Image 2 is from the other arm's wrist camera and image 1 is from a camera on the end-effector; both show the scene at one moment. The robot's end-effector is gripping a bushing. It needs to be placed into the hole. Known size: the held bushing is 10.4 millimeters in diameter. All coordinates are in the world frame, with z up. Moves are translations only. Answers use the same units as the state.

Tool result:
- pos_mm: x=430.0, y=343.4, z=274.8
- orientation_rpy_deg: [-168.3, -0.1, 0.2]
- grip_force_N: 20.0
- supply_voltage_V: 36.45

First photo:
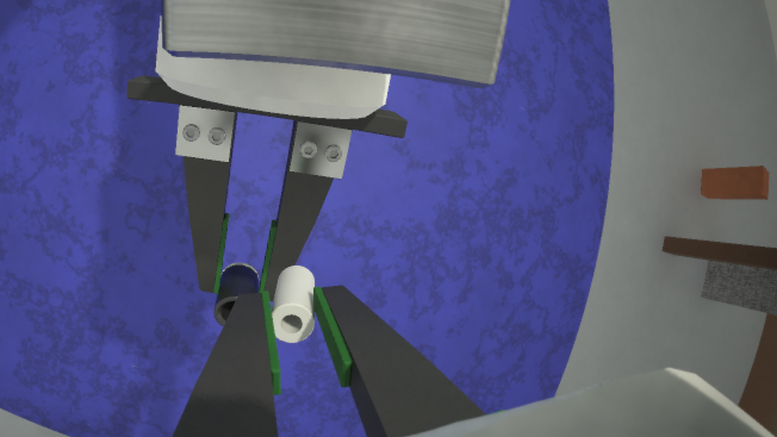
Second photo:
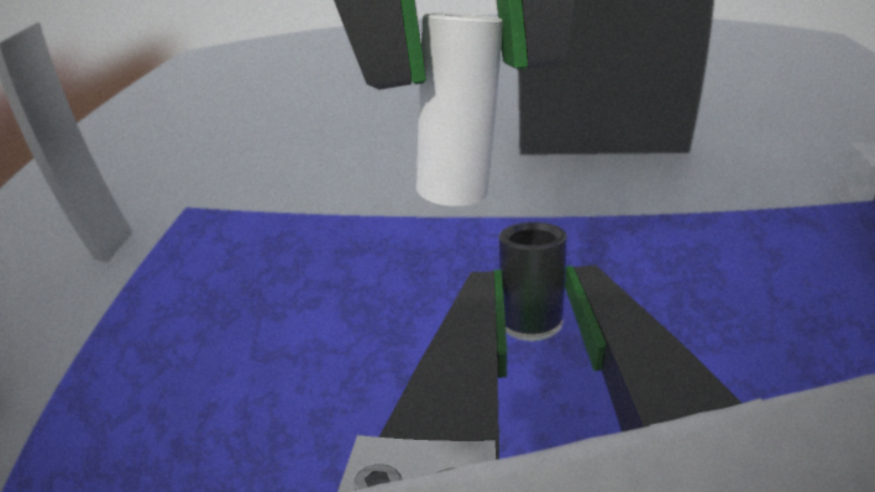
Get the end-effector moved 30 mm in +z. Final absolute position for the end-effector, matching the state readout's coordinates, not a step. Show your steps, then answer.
Now at x=430.0, y=343.4, z=274.8
Move by x=0.0, y=0.0, z=30.0
x: 430.0 + 0.0 = 430.0
y: 343.4 + 0.0 = 343.4
z: 274.8 + 30.0 = 304.8
Final answer: x=430.0, y=343.4, z=304.8
